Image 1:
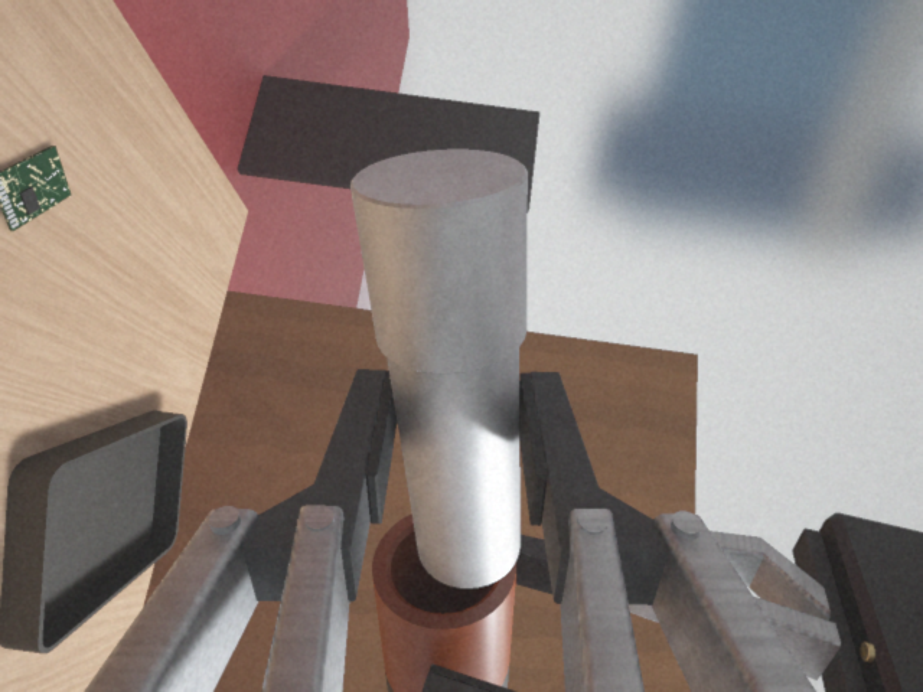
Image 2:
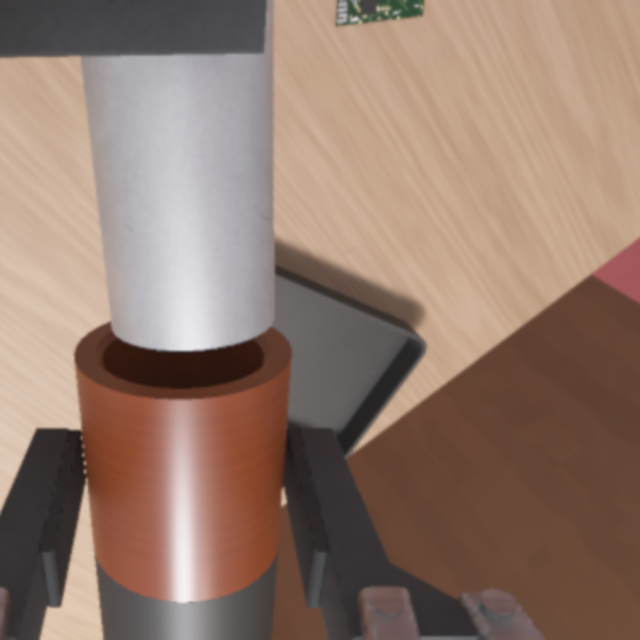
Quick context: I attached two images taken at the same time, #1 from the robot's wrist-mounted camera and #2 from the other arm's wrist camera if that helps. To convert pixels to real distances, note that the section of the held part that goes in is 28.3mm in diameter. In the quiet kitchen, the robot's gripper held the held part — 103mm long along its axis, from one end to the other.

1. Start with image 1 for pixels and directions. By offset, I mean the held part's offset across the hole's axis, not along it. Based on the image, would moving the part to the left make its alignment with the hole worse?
No

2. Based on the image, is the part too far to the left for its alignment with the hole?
No

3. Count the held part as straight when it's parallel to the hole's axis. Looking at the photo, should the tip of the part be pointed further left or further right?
It should be pointed further left.

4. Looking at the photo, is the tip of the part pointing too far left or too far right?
It's pointing too far right.

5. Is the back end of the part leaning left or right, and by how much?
Left, 3°

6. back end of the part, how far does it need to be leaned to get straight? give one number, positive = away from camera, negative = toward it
+2°

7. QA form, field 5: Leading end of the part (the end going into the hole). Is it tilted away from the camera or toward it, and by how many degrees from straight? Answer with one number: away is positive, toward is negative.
2°
